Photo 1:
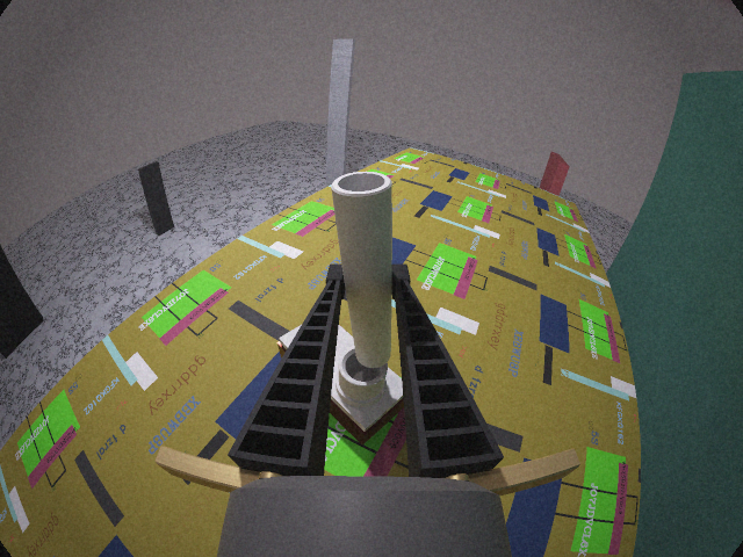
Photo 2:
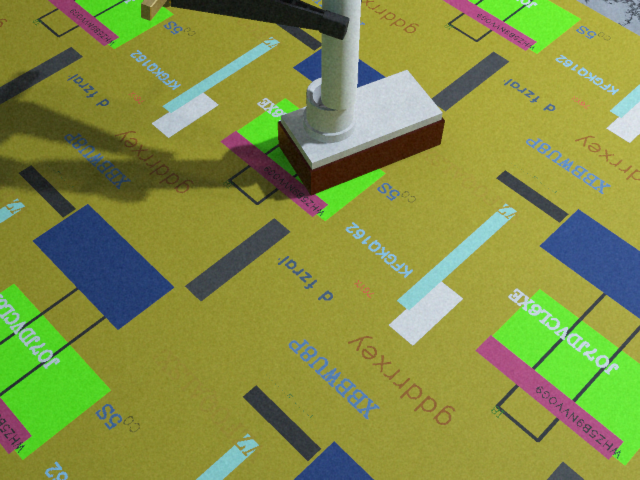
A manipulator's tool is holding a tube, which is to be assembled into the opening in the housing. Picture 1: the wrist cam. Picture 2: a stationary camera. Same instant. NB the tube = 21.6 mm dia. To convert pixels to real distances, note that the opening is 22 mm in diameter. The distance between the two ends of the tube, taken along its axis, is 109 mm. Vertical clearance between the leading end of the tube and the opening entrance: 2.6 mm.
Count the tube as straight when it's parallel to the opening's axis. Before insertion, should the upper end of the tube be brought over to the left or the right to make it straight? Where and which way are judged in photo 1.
right
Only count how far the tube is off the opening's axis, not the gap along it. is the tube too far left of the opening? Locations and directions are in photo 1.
no
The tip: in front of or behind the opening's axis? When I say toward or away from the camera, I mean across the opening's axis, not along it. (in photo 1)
Behind
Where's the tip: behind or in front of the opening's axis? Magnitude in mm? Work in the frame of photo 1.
8 mm behind
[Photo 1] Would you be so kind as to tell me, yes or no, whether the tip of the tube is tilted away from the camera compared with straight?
Yes
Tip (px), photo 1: x=373, y=352
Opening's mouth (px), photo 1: x=363, y=364
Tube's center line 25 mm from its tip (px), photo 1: x=371, y=328
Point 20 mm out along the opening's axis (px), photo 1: x=365, y=345
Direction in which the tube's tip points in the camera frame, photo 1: [0.04, 0.73, 0.68]
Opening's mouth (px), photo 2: x=330, y=92
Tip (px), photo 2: x=338, y=98
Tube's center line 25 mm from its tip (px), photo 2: x=339, y=64
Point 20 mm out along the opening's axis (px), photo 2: x=331, y=68
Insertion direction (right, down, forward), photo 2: [-0.01, 0.58, 0.82]
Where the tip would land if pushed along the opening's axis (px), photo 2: x=338, y=102
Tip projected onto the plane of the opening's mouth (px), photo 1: x=372, y=355
